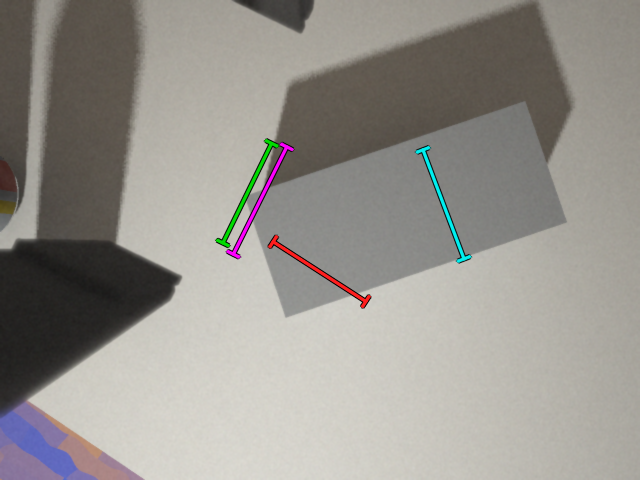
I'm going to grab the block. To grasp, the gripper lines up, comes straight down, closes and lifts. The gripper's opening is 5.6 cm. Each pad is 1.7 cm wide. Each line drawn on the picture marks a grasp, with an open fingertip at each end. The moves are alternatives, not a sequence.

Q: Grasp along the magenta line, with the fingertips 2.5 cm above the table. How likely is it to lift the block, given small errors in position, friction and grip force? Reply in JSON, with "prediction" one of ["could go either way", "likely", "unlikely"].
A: {"prediction": "unlikely"}

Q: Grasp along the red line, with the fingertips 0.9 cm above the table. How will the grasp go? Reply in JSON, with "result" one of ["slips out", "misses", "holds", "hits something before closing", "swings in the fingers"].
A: {"result": "hits something before closing"}
